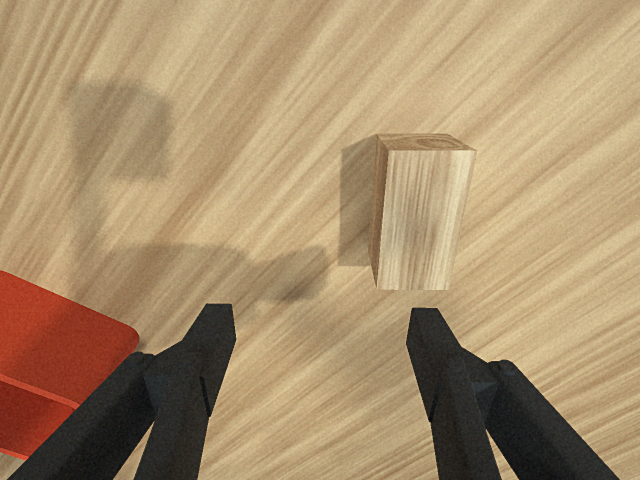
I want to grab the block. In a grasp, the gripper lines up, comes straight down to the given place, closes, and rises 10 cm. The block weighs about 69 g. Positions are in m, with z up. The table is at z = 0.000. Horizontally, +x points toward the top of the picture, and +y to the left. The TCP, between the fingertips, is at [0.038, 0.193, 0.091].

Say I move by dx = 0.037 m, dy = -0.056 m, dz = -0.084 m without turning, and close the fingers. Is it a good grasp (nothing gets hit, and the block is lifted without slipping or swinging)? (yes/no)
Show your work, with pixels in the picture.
Open fingertips: [366, 167] and [487, 169]
Their height above the table: 0.006 m
Way in: clear.
The fingers overlap it by 0.035 m from their tips.
Width at the pads: 0.040 m
Once gripped, the pads press on it about 5° from head-on.
Weight: about 69 g
Center of mass: [412, 210], 0.019 m horizontally from the middle of where it's gripped
The pads can hold that.
Answer: yes
